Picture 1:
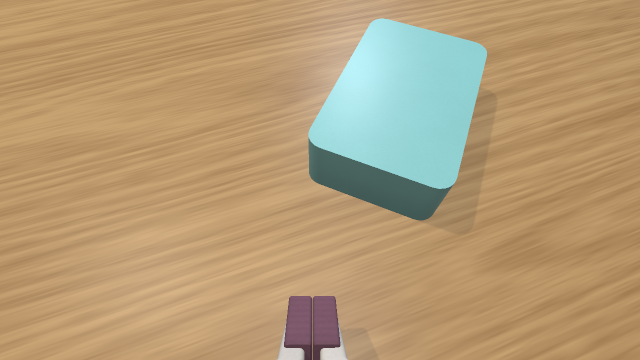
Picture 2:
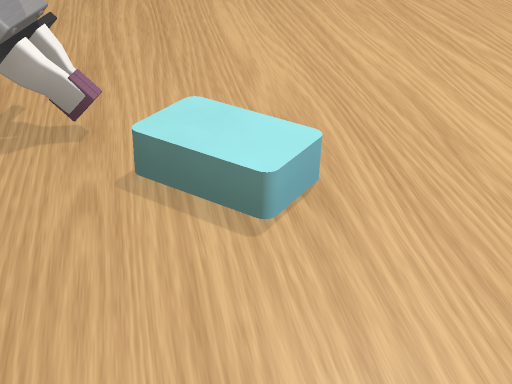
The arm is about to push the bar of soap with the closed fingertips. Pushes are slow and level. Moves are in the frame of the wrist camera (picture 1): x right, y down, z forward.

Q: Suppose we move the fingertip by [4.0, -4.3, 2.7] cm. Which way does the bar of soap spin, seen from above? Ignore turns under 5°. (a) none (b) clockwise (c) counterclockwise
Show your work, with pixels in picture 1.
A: The push goes from [312, 325] to [418, 183].
In picture 1, it goes mostly up.
The center of mass is at [399, 109].
The push's line passes right of the center of mass.
Pushing up, right of the center of mass, turns it counterclockwise.
Answer: c
